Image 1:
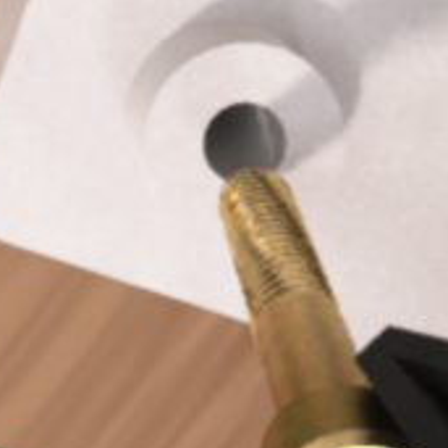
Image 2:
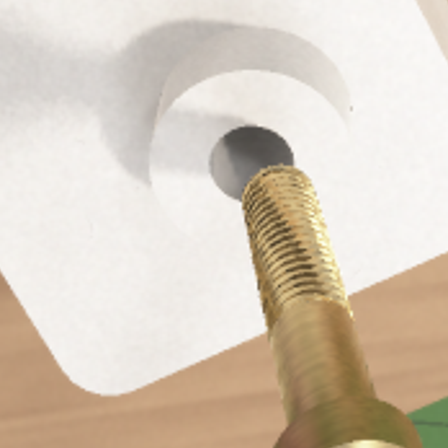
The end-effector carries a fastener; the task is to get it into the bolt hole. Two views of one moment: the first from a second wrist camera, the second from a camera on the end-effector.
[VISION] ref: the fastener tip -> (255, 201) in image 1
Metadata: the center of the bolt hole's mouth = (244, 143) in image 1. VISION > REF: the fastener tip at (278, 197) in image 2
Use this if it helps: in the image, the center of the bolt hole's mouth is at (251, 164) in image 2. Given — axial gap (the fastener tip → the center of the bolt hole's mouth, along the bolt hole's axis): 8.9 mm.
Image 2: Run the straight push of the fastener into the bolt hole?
Not yet. Swing the fastener's back end 9 degrees left, pivoting on its tip. Move the fastener 3.0 mm left and 1.5 mm farther from the camera. Then guide it straight in.
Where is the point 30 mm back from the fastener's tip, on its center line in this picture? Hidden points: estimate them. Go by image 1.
(317, 380)
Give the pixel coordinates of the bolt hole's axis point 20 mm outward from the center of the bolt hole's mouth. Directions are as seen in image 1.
(302, 212)
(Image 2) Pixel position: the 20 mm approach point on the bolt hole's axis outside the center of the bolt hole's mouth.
(243, 272)
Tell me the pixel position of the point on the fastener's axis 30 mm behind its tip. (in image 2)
(325, 386)
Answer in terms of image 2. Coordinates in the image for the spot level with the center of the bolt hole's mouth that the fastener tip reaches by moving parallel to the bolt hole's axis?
(280, 153)
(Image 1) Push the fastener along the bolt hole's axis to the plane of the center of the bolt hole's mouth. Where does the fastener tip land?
(232, 171)
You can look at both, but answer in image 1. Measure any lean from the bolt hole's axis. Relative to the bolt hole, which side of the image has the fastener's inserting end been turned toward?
Right
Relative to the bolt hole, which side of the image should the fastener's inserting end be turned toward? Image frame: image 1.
Left
